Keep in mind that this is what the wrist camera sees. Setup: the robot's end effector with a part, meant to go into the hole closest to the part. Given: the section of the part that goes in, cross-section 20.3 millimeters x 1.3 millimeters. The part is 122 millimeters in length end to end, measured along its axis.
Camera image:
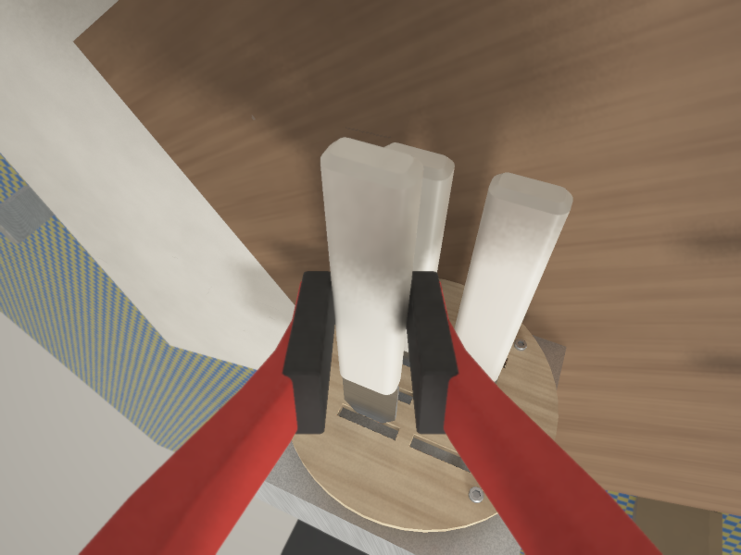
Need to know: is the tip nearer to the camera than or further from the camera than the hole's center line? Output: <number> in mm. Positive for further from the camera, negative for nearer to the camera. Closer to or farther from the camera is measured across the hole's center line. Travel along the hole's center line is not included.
1.4
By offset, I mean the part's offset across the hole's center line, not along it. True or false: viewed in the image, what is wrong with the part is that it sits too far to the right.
True
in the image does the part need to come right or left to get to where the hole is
left
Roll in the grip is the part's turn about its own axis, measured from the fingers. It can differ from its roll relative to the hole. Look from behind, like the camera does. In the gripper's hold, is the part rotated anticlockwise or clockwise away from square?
It's rotated clockwise by 24 degrees.
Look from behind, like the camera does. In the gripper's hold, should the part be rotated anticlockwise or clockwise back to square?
It should be rotated anticlockwise by 24 degrees.
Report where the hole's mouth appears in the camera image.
(368, 421)
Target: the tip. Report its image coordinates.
(369, 417)
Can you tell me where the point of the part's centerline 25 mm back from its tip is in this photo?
(369, 387)
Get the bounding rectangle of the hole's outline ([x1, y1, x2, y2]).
[337, 403, 399, 439]
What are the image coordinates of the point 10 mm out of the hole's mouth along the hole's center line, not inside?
(368, 410)
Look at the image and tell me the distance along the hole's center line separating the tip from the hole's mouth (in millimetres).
0.7
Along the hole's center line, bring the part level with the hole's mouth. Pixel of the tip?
(369, 418)
